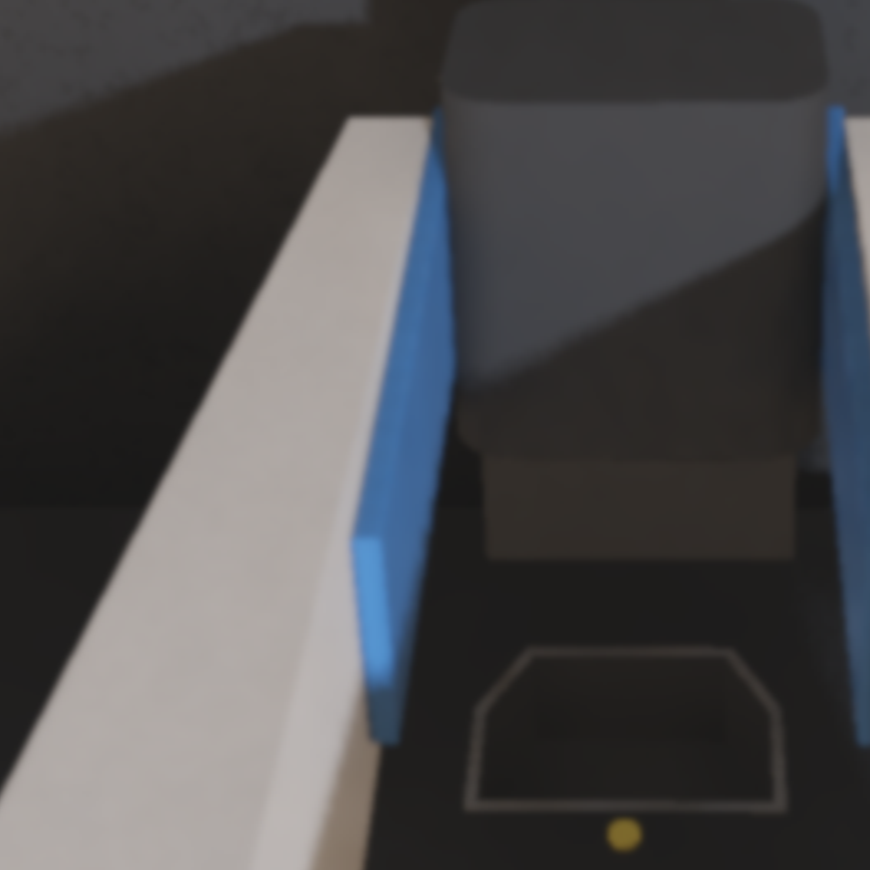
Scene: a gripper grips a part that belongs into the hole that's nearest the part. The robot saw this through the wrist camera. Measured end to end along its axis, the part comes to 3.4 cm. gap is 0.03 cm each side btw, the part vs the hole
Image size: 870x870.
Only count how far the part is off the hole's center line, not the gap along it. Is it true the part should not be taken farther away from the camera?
Yes

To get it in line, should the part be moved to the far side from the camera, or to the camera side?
To the camera side, 2 mm.

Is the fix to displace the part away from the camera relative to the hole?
No

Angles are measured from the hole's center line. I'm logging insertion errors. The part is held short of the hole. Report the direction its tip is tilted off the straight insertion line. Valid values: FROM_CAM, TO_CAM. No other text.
TO_CAM

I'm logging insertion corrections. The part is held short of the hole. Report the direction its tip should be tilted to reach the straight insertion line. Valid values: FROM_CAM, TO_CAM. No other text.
FROM_CAM

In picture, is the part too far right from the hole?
Yes

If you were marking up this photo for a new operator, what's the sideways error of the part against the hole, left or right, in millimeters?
Right, 1 mm
